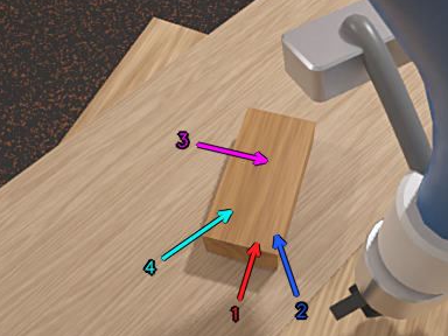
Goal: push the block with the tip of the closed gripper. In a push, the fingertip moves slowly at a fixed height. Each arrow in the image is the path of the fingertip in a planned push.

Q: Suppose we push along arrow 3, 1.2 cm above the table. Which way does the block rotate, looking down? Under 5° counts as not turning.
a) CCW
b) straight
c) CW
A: c
